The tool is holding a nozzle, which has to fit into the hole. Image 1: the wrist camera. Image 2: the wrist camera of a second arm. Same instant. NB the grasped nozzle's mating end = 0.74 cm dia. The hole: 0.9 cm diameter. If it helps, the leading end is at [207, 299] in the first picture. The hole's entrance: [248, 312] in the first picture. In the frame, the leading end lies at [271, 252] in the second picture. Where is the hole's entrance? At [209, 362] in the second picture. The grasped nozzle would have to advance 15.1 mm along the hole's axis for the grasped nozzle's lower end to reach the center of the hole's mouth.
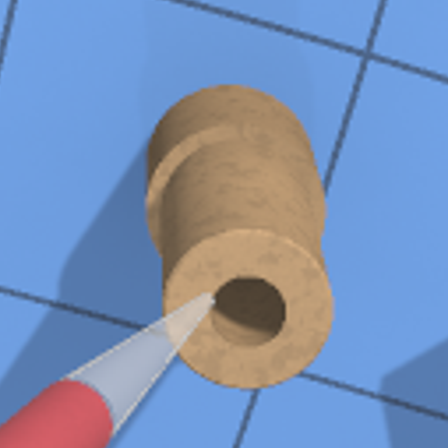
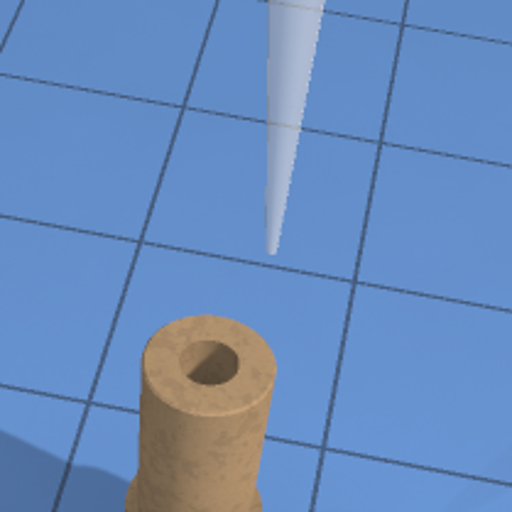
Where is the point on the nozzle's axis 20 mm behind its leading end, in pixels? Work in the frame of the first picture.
[133, 365]
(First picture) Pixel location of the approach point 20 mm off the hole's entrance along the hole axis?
[256, 386]
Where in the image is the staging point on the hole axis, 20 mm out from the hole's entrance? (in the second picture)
[221, 249]
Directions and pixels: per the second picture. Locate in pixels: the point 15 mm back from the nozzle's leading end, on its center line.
[283, 131]
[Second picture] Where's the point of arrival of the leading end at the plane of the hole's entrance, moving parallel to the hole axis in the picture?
[258, 335]
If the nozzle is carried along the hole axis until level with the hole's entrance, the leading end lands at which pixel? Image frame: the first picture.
[204, 247]
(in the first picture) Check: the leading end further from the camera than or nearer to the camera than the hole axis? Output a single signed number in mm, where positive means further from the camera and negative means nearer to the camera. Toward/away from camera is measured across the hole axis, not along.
-8
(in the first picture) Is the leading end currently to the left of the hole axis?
Yes
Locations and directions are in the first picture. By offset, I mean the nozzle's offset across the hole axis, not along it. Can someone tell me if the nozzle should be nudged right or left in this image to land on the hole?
It should be nudged right.
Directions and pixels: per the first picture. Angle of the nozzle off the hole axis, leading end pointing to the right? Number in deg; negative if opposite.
23
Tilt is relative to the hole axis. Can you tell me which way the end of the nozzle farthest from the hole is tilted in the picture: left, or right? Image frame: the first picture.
Left
